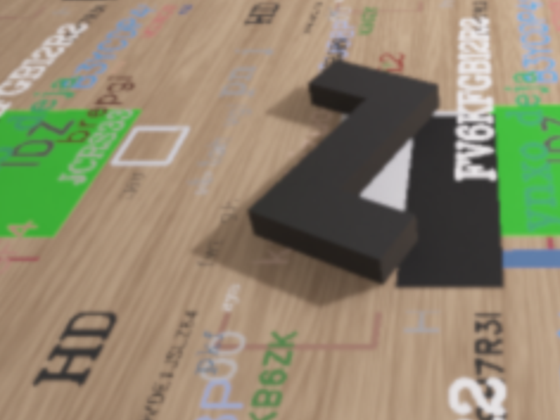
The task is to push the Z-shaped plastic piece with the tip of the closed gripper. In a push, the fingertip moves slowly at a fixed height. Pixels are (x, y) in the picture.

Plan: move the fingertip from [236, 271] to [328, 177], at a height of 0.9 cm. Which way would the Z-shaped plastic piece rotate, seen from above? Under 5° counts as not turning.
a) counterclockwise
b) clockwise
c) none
c
